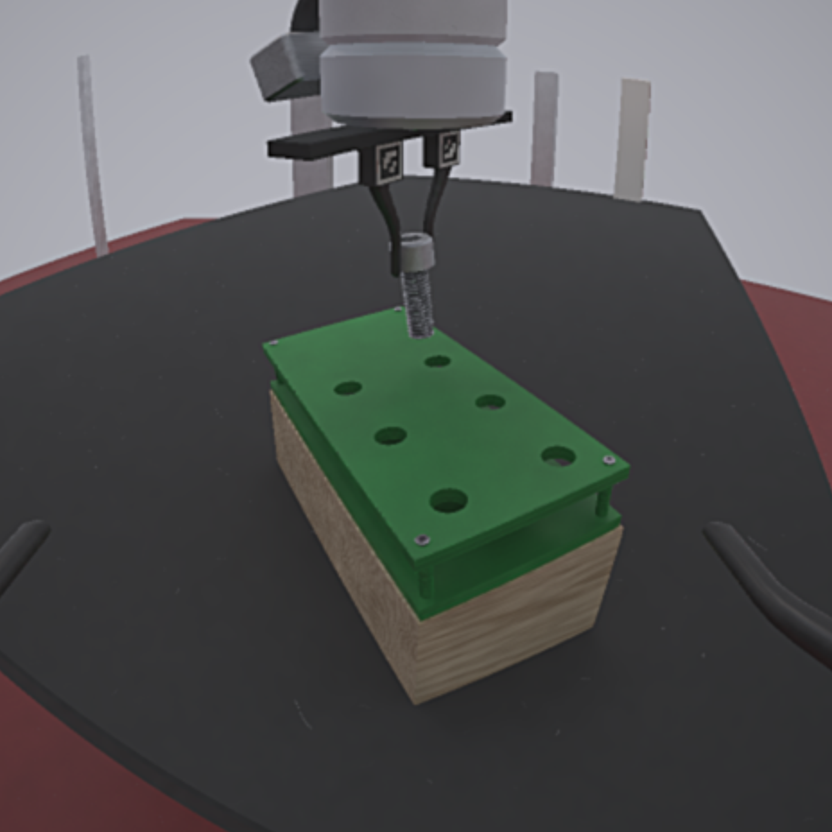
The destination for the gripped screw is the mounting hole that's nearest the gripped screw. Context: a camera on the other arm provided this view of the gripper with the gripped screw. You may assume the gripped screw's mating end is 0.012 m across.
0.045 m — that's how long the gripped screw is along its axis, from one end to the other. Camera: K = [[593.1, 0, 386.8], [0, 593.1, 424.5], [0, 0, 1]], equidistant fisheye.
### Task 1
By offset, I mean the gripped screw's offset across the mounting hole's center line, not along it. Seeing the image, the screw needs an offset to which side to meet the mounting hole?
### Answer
The right
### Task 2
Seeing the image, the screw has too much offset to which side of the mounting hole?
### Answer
The left
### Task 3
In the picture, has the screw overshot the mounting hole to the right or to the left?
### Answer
It has overshot to the left.
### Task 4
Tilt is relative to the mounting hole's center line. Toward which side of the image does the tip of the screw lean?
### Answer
Right
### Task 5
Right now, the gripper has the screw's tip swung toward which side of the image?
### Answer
Right
